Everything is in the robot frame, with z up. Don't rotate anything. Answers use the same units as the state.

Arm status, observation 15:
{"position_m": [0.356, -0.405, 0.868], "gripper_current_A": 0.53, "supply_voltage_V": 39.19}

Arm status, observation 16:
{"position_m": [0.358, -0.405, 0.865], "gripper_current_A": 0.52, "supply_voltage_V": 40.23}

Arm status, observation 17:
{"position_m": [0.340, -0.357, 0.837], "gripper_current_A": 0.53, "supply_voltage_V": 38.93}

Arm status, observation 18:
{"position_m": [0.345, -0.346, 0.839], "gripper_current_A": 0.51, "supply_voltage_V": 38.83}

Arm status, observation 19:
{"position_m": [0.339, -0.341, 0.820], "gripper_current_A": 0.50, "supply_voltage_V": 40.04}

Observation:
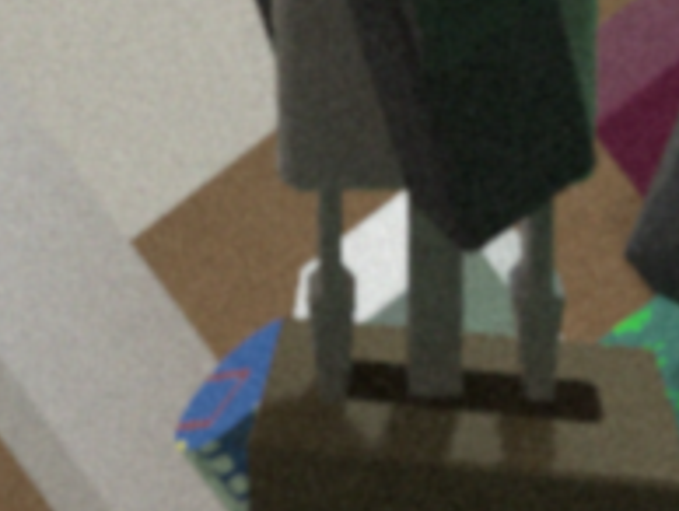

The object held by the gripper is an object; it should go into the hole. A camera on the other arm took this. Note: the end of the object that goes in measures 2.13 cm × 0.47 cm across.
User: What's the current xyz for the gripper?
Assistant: [0.339, -0.341, 0.820]
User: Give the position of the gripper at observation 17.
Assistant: [0.340, -0.357, 0.837]
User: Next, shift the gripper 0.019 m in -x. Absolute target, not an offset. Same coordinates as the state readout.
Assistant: [0.320, -0.341, 0.820]
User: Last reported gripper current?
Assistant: 0.50 A
